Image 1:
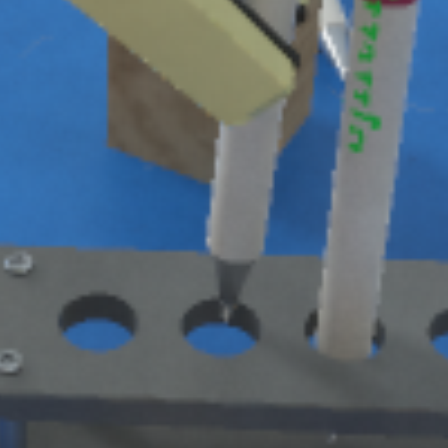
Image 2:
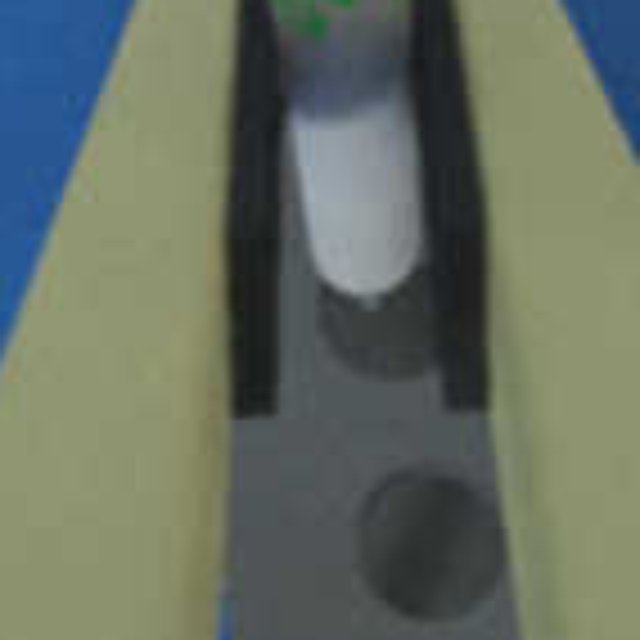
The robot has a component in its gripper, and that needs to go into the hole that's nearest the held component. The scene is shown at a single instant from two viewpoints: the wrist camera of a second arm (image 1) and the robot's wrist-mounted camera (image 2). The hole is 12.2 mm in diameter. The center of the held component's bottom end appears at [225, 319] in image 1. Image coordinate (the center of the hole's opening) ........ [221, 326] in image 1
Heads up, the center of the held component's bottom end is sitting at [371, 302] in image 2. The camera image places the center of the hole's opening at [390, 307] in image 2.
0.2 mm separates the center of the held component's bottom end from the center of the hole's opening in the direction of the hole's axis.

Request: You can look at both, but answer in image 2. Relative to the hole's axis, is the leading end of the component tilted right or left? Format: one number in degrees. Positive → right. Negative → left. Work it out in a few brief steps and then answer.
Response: Leading end at [371, 302]
50 mm back along its center line: [347, 58]
If it were straight, that would be at [376, 84]
The difference has a component of 30.5 px left
At about 15.63 px/mm, that's 30.5 / 15.63 = 2.0 mm
Its top leans asin(2.0 / 50) = 2° that way, so its leading end points right
So: 2
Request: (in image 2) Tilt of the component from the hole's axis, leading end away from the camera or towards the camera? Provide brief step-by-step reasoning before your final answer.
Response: If it were straight, the component would be seen about 16° from end-on
It's seen about 18° from end-on
Its top leans 18 - 16 = 2° away from the camera, so its leading end points towards the camera
So: Towards
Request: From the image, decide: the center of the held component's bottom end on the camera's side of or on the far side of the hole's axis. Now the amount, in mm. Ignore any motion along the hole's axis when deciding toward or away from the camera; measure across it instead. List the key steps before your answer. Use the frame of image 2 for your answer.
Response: Image 2: leading end at [371, 302], hole at [390, 307]
Image 1: leading end at [225, 319], hole at [221, 326]
Let g be the gap along the axis, d the offset away from image 2's camera, and s the offset to the right in image 2
s ≈ -1.6 mm
In image 2 it looks 0.4 mm out along the axis: 0.27 g + 0.96 d + 0.01 s = 0.4
In image 1 it looks 1.2 mm out along the axis: 0.71 g - 0.11 d - 0.7 s = 1.2
Solving: g = 0.2 mm, d = 0.4 mm
So: Far side, 0.4 mm
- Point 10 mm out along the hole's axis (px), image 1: [224, 278]
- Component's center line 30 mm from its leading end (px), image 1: [245, 163]
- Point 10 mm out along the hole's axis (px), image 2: [392, 272]
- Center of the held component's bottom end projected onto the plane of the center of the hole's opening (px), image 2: [371, 302]
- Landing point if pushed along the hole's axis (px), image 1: [225, 320]
